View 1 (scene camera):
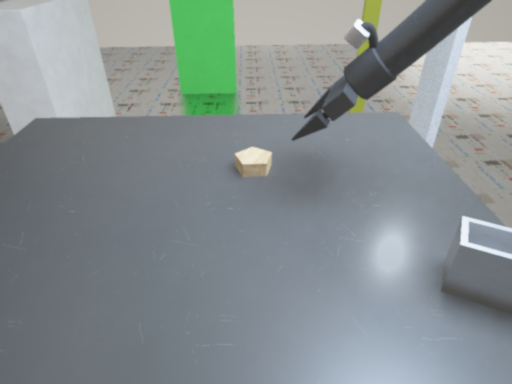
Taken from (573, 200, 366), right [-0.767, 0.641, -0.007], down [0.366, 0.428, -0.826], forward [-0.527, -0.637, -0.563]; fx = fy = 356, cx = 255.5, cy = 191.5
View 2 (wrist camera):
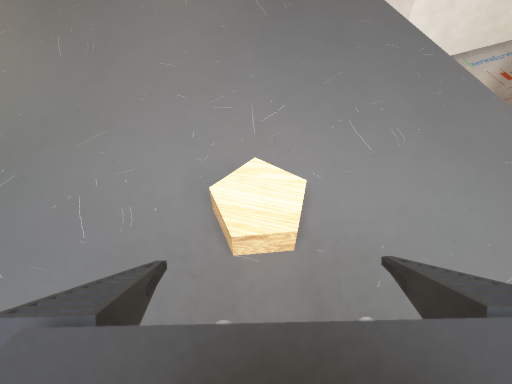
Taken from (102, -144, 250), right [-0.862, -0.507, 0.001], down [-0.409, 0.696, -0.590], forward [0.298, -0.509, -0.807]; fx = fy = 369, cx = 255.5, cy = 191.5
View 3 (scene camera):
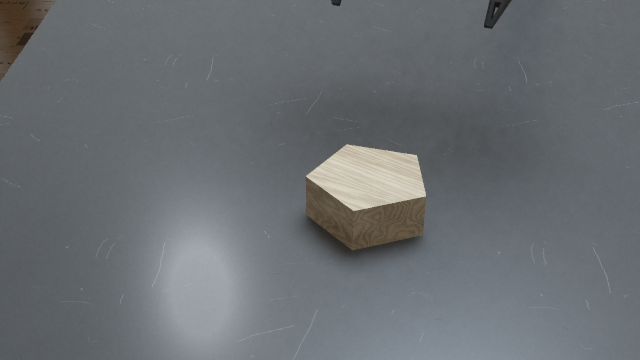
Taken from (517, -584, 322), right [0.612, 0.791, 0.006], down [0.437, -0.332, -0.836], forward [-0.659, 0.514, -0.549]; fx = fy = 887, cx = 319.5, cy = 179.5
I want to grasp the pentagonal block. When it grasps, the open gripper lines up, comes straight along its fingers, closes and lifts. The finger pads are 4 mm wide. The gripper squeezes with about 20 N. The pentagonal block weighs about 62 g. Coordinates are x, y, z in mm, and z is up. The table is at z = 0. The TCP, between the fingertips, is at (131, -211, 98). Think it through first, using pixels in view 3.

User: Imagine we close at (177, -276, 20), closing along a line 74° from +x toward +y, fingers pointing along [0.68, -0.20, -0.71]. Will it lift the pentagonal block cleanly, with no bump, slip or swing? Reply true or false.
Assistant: Open fingertips: (302, 197) and (443, 166)
Their height above the table: 20 mm
Way in: clear.
The fingers overlap it by 13 mm from their tips.
Width at the pads: 73 mm
Once gripped, the pads press on it head-on.
Weight: about 62 g
Center of mass: (368, 194)
The pads can hold that.
Answer: true
